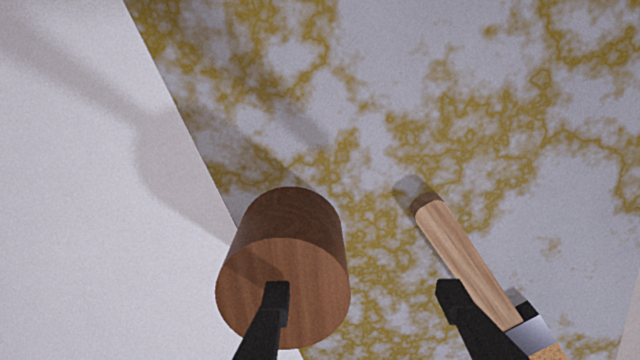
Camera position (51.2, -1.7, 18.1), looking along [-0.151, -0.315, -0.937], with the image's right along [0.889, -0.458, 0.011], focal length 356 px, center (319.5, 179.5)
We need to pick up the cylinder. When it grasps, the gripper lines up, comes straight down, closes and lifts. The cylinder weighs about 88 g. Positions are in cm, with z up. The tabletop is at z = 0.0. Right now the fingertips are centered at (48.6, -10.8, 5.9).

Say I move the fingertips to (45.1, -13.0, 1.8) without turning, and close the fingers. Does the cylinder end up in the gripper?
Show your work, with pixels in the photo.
Open fingertips: (258, 296) and (366, 295)
Their height above the table: 1.8 cm
Way in: clear.
The fingers overlap it by 3.8 cm from their tips.
They only catch its edge, so the first finger pushes it aside.
Answer: No
